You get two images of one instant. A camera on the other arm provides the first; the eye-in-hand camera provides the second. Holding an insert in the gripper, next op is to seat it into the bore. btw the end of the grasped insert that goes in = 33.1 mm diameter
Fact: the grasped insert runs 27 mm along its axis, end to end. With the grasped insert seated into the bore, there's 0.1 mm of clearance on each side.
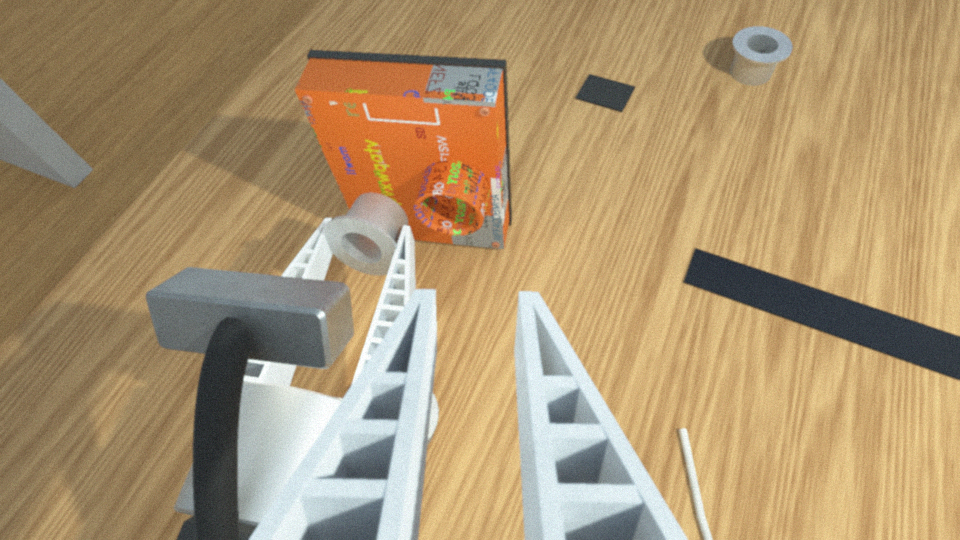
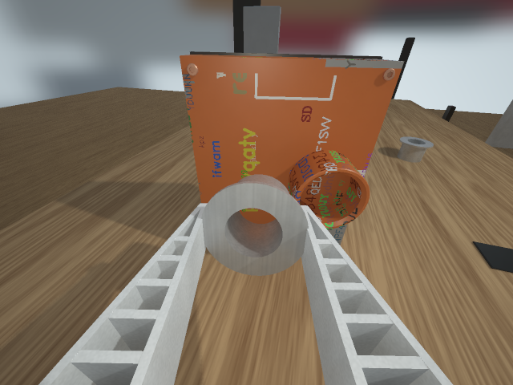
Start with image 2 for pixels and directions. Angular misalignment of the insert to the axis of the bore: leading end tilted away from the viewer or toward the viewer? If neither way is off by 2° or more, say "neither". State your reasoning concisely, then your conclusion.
Leading end at (259, 204)
20 mm back along its center line: (255, 224)
If it were straight, that would be at (260, 230)
The difference has a component of 6.8 px toward the viewer
At about 1.73 px/mm, that's 6.8 / 1.73 = 3.9 mm
Its tail end leans asin(3.9 / 20) = 11° that way, so its leading end points away from the viewer
Final answer: Away
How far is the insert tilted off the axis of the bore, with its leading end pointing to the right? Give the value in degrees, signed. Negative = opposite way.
3
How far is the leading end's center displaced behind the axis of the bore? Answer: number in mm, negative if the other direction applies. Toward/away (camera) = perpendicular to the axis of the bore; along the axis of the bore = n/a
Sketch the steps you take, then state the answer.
Image 2: leading end at (259, 204), bore at (331, 202)
Image 1: leading end at (381, 214), bore at (448, 215)
Let g be the gap along the axis, d the offset away from image 2's camera, and s the offset to the right in image 2
s ≈ -36.7 mm
In image 2 it looks -13.3 mm out along the axis: 0.64 g + 0.75 d + 0.18 s = -13.3
In image 1 it looks -37.7 mm across the axis (right is positive): 0.55 d + 0.83 s = -37.7
Solving: g = 5.0 mm, d = -13.2 mm
Final answer: -13.2
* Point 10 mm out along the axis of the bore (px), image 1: (444, 229)
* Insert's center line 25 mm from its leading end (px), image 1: (363, 245)
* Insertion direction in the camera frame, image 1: [0.17, -0.85, 0.50]
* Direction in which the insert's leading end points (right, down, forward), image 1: [0.28, -0.73, 0.62]
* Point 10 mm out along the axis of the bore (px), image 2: (336, 213)
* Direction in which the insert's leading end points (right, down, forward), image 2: [0.11, -0.41, 0.91]
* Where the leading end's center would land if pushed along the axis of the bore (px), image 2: (259, 199)
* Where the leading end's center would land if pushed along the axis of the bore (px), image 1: (383, 208)
